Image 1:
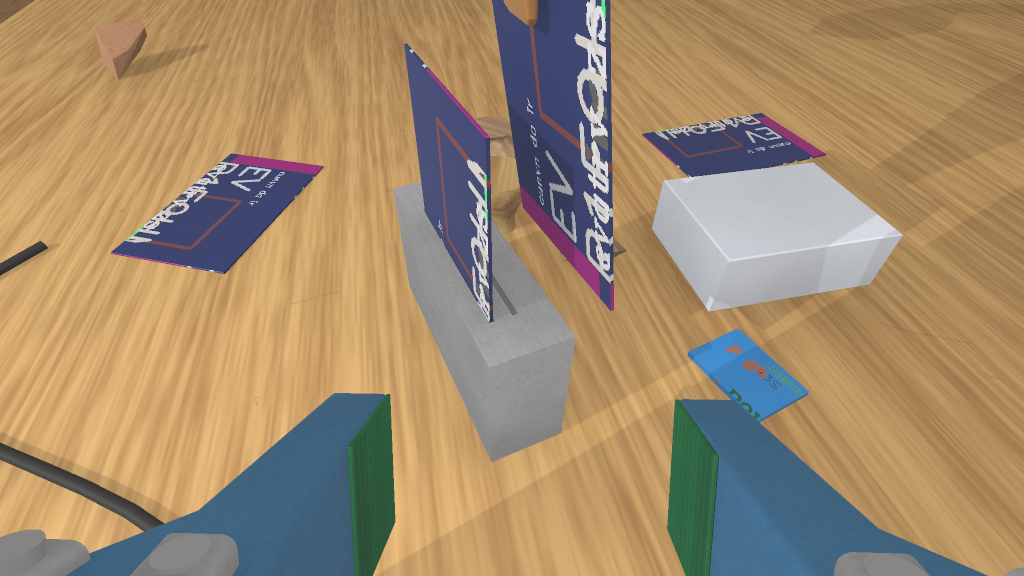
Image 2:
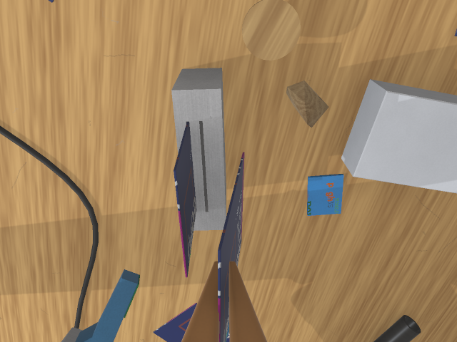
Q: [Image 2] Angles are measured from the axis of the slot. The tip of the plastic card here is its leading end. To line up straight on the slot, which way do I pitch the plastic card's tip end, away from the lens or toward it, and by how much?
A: Toward the lens, 5°
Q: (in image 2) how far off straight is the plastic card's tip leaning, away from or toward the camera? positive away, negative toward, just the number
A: +5°
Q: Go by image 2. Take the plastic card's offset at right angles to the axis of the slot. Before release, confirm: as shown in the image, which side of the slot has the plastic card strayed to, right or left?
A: Right
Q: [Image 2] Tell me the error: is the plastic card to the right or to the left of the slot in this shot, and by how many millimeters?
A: To the right, 20.7 millimeters
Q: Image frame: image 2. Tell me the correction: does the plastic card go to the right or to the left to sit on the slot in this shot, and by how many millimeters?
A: To the left, 20.7 millimeters
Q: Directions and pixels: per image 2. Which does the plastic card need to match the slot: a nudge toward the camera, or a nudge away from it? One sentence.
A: It needs a nudge toward the camera.
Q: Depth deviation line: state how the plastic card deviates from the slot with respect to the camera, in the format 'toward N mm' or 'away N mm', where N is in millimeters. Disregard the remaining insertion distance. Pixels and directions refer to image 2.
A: away 14.8 mm
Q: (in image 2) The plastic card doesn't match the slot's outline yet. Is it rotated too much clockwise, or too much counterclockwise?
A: It's rotated too much clockwise.
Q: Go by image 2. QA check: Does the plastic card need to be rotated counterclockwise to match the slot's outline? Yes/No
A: Yes
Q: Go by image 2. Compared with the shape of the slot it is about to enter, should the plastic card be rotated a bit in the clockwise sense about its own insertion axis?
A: No
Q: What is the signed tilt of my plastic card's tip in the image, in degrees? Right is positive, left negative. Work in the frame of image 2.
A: 7°
